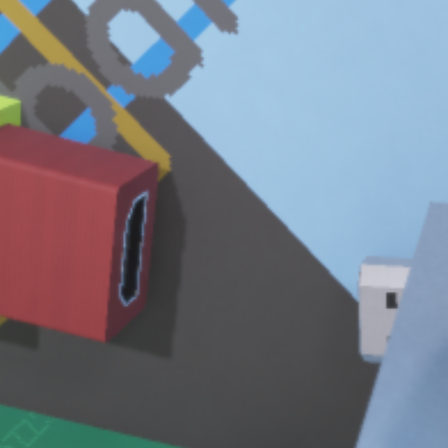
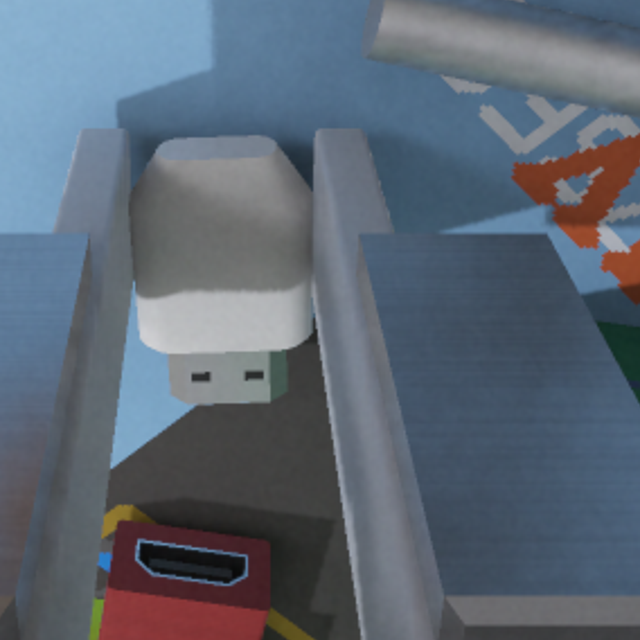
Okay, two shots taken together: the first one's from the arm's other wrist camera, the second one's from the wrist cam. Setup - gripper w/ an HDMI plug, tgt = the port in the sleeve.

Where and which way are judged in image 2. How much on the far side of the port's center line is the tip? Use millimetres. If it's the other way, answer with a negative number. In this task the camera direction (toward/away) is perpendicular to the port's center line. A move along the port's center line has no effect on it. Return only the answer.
0
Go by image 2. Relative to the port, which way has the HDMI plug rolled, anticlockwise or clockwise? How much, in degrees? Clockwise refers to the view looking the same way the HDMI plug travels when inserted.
anticlockwise, 2°
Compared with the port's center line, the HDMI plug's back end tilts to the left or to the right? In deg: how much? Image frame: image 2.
left, 12°
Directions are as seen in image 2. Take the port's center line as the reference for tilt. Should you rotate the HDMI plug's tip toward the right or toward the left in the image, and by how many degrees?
Toward the left, 12°
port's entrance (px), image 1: [132, 252]
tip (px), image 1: [362, 312]
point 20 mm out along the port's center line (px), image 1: [286, 292]
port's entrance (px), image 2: [191, 563]
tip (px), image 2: [228, 392]
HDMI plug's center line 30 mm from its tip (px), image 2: [218, 173]
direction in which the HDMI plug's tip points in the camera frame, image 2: [0.04, 0.88, 0.48]
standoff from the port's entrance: 30 mm
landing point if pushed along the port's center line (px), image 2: [192, 564]
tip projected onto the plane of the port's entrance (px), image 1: [132, 252]
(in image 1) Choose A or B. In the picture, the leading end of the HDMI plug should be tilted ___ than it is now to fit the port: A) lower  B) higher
B
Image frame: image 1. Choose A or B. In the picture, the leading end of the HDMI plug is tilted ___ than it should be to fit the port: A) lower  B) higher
A
